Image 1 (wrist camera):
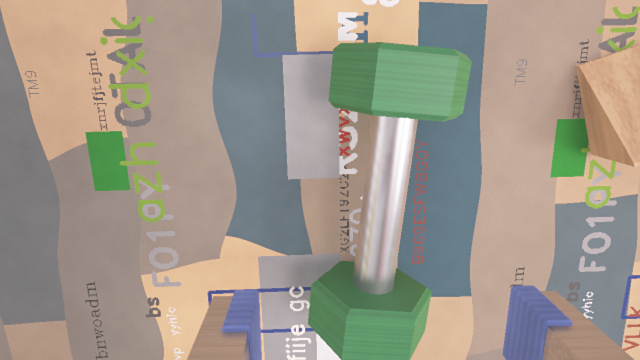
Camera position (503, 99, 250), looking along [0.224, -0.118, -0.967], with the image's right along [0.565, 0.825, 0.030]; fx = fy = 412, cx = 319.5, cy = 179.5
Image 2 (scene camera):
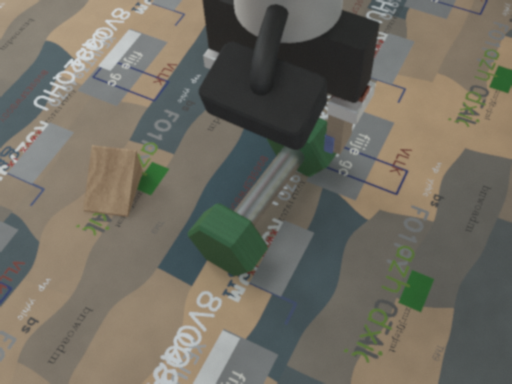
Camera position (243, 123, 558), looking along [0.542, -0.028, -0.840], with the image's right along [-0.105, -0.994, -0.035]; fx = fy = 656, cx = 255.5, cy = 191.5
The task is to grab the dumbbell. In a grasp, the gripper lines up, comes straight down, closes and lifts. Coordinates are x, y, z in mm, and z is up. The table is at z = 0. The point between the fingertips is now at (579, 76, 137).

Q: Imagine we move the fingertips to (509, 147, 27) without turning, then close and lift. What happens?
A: It slips out as the fingers close.
